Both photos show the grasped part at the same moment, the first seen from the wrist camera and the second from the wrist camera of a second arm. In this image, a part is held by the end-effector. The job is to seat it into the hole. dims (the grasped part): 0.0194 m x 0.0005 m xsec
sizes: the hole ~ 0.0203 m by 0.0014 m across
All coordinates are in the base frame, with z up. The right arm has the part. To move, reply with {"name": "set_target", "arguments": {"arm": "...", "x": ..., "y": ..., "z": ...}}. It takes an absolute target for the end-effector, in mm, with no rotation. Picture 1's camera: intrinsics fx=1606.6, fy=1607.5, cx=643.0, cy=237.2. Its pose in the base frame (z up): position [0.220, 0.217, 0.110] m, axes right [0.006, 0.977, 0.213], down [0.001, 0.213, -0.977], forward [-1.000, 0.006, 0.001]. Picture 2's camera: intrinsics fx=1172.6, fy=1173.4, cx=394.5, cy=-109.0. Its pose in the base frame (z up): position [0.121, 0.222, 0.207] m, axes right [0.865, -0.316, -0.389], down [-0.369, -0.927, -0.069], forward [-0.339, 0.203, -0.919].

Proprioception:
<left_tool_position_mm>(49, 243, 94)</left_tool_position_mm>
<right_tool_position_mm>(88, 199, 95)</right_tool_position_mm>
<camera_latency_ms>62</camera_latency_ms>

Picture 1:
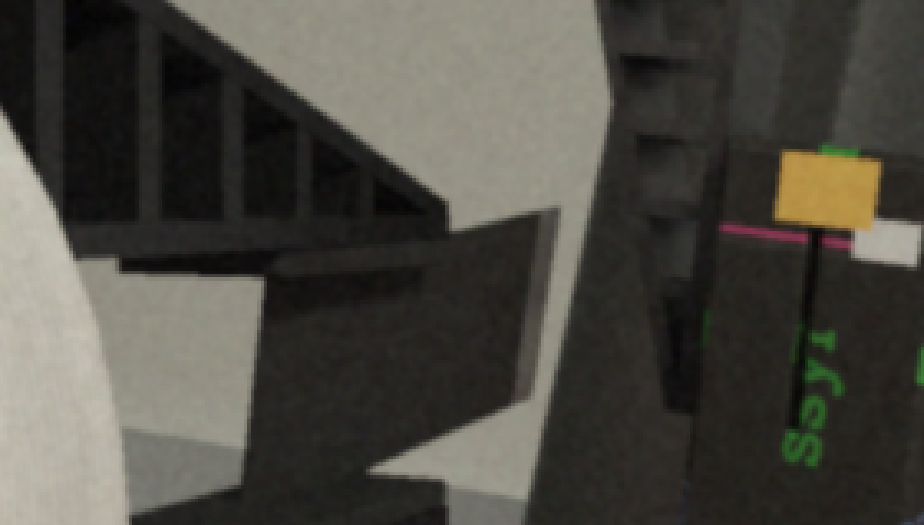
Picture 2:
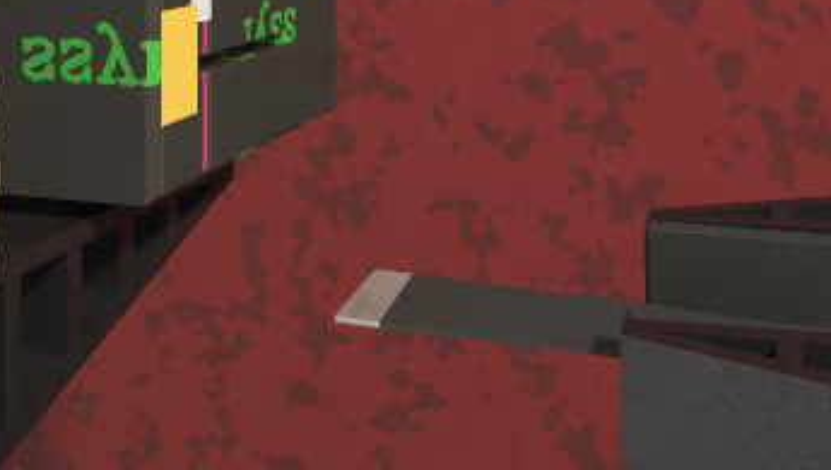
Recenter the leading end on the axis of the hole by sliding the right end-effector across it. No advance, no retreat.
{"name": "set_target", "arguments": {"arm": "right", "x": 96, "y": 220, "z": 96}}
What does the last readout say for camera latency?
62 ms
